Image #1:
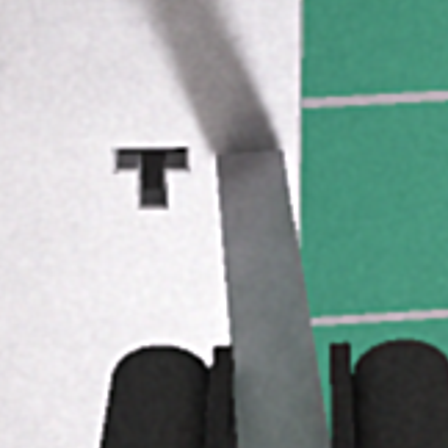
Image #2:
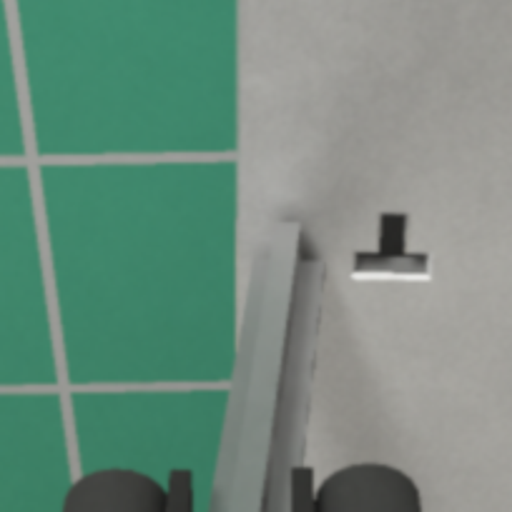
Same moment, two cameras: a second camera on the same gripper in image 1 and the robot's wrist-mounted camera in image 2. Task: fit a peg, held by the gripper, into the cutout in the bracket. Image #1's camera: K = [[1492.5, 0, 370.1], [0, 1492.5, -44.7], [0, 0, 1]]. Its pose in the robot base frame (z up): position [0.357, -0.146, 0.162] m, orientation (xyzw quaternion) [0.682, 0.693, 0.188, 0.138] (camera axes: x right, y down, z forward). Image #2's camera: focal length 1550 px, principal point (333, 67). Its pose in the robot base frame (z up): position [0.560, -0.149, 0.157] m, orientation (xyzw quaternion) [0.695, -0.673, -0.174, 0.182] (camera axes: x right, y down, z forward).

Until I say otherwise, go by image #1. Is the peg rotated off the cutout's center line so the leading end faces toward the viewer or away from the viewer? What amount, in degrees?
3° away
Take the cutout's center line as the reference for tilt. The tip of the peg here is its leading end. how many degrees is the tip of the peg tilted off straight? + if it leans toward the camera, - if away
-3°
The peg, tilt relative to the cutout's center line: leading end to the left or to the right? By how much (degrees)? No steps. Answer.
4° left
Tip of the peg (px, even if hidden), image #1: (250, 179)
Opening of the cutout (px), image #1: (151, 178)
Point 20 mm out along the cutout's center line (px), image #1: (139, 290)
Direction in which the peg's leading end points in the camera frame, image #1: [-0.14, -0.40, 0.90]
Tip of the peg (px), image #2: (289, 247)
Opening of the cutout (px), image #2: (392, 246)
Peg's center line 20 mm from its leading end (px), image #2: (270, 373)
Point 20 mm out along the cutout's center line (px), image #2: (400, 363)
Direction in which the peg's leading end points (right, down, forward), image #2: [0.07, -0.53, 0.85]
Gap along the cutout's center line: 0.6 mm
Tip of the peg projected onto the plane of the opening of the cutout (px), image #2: (289, 244)
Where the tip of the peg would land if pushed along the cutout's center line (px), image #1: (250, 176)
